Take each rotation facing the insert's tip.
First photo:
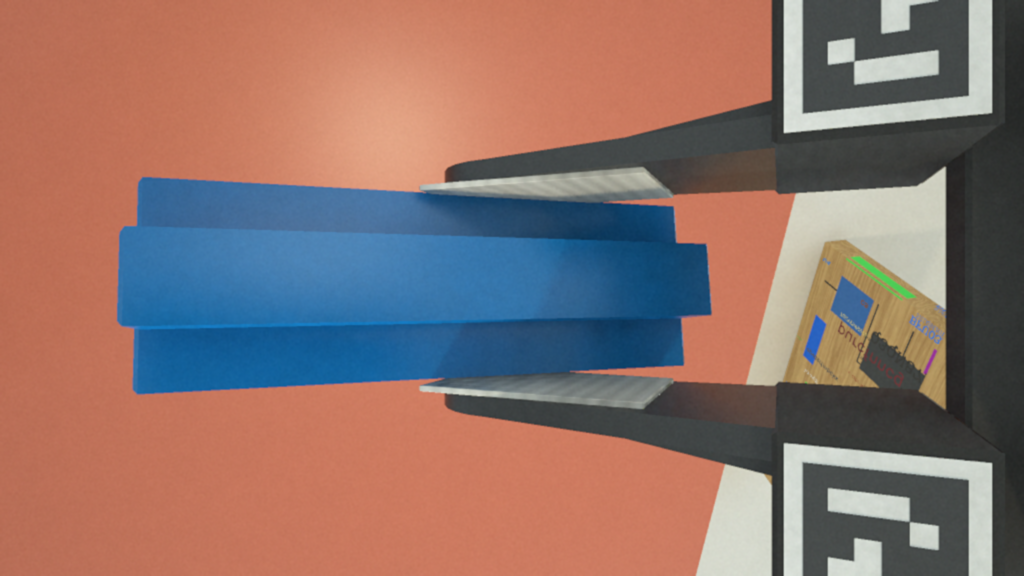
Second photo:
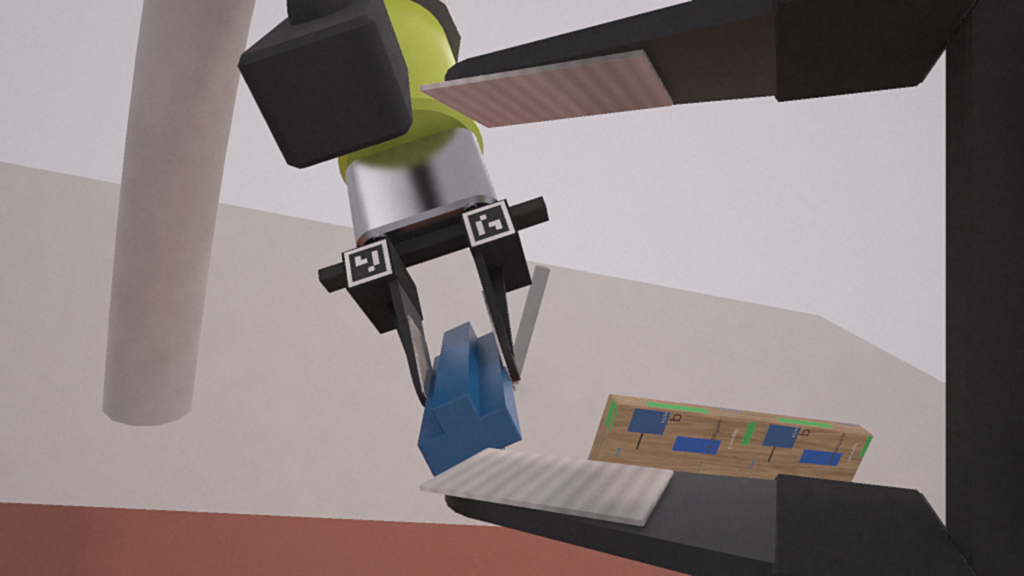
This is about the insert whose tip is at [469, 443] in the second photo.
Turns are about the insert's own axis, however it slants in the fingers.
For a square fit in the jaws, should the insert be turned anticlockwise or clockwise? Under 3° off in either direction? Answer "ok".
Clockwise
